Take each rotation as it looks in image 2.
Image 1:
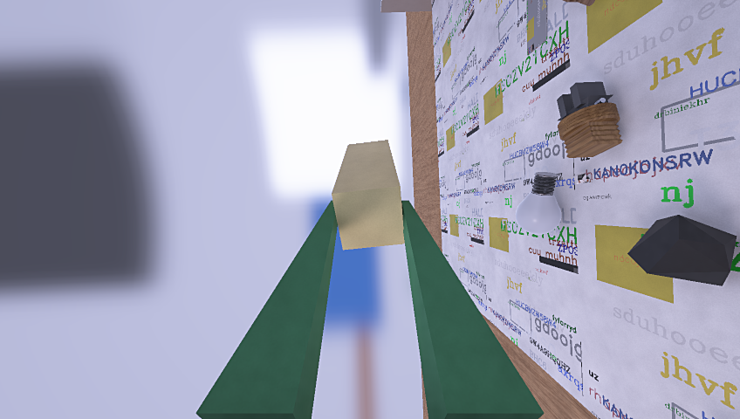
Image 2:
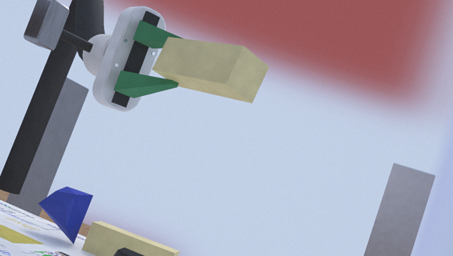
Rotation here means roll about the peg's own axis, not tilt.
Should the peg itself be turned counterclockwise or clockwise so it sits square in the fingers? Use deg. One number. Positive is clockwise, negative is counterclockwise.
-7
